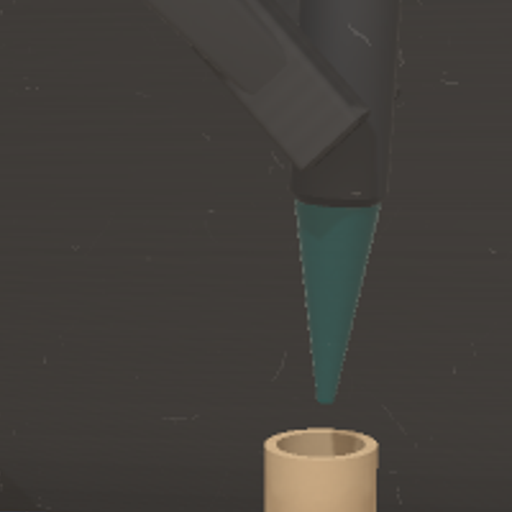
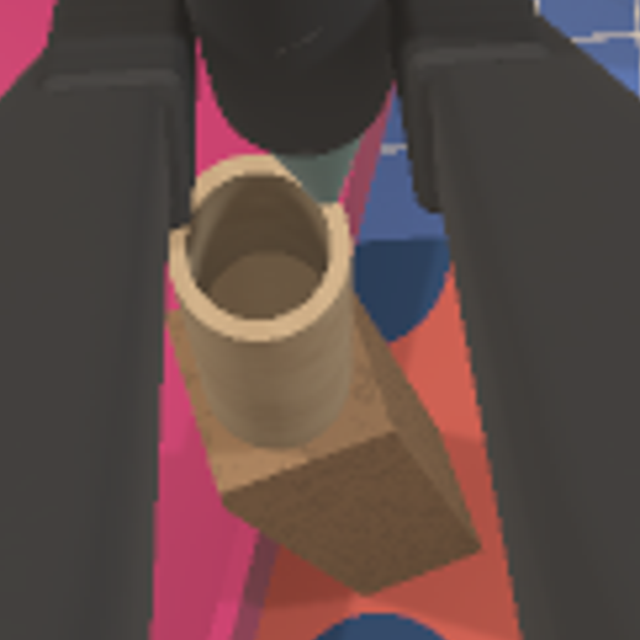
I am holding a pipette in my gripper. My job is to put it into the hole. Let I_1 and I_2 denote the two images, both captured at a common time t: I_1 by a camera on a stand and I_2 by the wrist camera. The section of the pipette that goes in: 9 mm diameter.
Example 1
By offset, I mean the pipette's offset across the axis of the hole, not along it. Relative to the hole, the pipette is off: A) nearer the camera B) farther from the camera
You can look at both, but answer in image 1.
A

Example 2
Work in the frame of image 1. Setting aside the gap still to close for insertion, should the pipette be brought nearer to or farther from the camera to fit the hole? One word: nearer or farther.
farther

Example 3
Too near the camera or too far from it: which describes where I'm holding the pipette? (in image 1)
Too near the camera.

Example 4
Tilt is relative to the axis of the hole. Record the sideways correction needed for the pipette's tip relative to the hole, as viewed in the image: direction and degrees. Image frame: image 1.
Right, 3°

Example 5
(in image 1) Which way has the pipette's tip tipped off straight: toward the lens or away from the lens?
Toward the lens, by 2°.

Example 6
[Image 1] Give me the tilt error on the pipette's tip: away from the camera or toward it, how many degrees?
Toward the camera, 2°

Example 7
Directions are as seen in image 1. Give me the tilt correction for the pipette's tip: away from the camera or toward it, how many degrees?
Away from the camera, 2°
